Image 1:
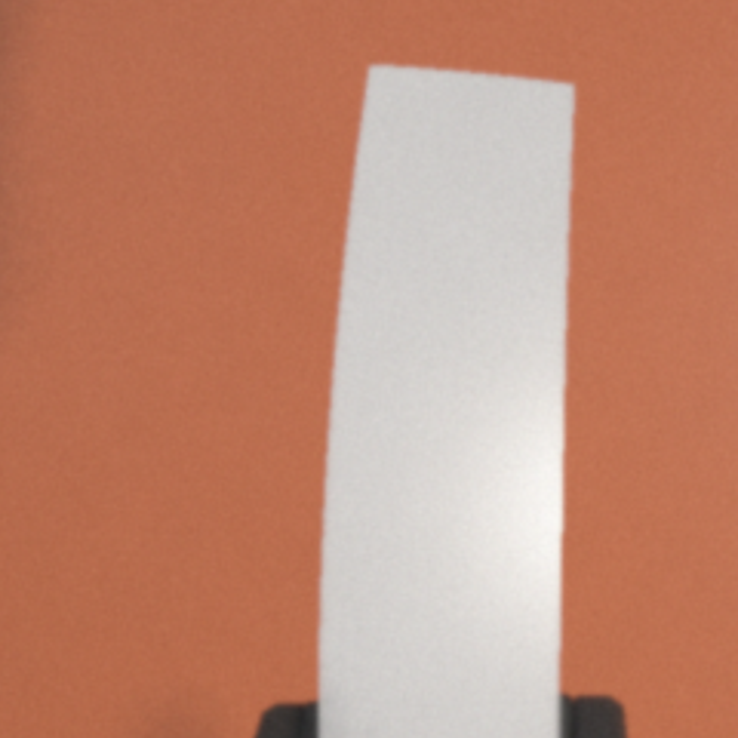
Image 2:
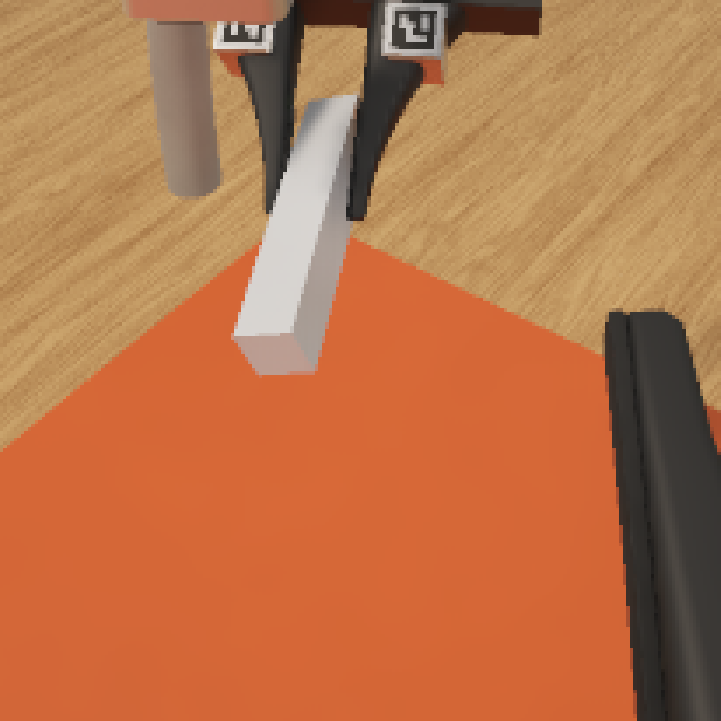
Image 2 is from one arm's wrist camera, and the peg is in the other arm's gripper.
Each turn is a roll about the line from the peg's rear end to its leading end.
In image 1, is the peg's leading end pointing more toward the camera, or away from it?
away
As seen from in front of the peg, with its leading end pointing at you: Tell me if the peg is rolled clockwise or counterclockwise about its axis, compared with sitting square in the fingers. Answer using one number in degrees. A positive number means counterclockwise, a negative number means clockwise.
16
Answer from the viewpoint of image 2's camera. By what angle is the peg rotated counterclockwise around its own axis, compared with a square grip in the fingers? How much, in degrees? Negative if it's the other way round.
16
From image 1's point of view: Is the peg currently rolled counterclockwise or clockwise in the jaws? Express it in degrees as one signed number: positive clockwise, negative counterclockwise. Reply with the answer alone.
16
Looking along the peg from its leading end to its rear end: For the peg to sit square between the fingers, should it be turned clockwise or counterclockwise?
clockwise
